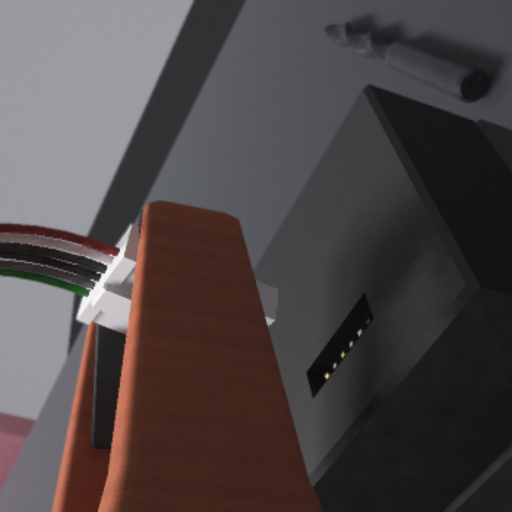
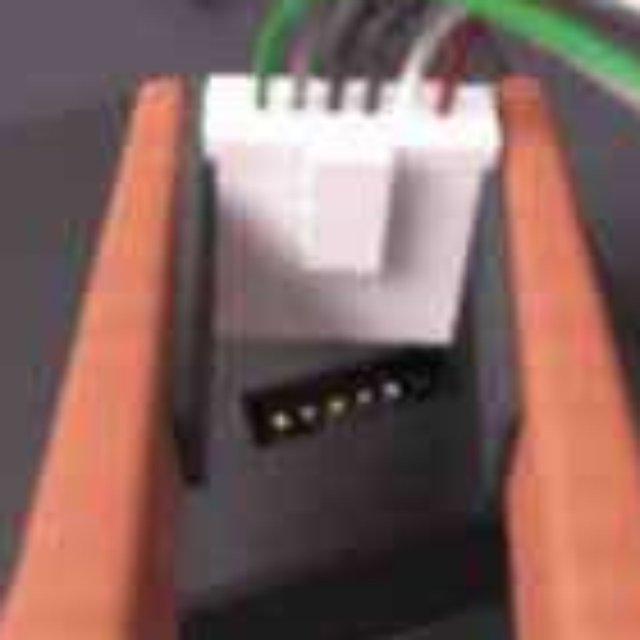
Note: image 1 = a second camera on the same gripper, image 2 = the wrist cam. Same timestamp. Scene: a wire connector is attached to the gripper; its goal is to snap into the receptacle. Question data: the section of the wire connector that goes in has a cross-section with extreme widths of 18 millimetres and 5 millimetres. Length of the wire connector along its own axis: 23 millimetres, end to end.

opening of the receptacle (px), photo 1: [338, 347]
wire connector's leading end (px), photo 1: [247, 331]
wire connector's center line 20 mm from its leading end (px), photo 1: [121, 281]
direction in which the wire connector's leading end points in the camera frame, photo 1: [0.91, 0.39, 0.16]
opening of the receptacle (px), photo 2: [351, 393]
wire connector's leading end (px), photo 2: [332, 313]
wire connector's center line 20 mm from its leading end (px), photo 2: [348, 140]
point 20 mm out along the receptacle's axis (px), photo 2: [358, 269]
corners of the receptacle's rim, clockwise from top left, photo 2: [239, 394], [441, 338], [462, 392], [255, 451]
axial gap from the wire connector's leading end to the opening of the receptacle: 13.9 mm
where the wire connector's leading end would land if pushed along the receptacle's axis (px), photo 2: [329, 395]
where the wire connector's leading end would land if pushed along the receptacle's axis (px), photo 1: [331, 353]

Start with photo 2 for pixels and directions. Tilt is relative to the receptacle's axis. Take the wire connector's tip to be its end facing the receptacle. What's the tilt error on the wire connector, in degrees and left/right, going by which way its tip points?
2° left

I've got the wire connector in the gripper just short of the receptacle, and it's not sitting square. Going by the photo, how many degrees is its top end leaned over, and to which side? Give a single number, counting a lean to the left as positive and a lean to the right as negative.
-2°

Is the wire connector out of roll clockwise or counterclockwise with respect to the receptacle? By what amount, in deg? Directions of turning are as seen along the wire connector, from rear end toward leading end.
clockwise, 17 deg

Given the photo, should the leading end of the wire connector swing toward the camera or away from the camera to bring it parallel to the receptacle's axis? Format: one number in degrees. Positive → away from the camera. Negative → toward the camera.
+7

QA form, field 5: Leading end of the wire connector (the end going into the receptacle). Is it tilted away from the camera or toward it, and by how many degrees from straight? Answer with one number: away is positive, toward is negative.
-7°

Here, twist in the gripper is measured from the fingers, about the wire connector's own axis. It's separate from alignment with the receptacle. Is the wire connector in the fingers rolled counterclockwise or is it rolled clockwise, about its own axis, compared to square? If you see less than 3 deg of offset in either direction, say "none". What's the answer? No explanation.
none

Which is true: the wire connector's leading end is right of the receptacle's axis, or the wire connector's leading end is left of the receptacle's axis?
left

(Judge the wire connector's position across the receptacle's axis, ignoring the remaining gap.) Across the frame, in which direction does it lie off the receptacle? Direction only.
left
